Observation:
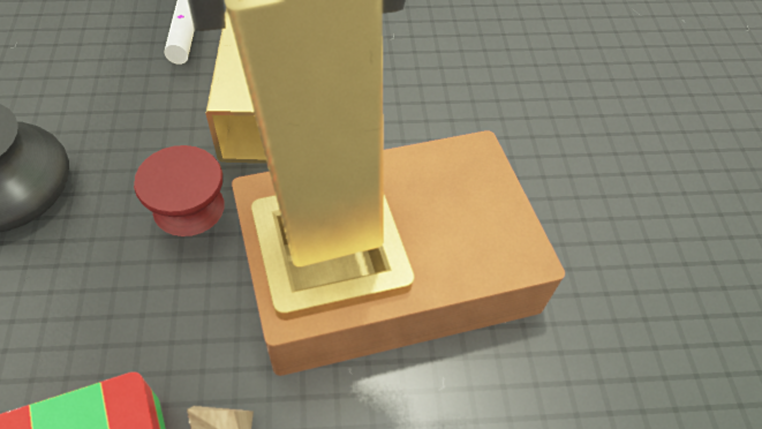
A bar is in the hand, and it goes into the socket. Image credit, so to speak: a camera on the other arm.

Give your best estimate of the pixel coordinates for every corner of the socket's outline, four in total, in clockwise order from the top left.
[276, 213], [362, 196], [386, 268], [294, 288]
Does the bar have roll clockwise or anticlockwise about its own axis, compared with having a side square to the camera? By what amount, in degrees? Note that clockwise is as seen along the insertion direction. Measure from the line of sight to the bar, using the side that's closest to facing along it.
Anticlockwise, 7 degrees
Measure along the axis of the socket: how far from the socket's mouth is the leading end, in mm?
9.6 mm
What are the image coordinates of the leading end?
[329, 219]
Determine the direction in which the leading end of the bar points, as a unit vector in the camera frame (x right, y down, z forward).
[0.04, 0.48, 0.88]
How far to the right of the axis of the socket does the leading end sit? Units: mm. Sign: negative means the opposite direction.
-0.1
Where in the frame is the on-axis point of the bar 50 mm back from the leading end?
[312, 106]
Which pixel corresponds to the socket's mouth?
[330, 240]
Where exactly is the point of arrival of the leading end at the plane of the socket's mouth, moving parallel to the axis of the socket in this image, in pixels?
[329, 236]
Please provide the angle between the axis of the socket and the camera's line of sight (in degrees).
35 degrees
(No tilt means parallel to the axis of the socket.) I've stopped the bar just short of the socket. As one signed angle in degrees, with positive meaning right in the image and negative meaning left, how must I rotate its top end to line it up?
4°
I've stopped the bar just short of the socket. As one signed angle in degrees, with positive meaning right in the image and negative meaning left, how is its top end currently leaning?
-4°
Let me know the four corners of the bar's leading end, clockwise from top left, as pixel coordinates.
[275, 195], [361, 175], [385, 245], [294, 268]
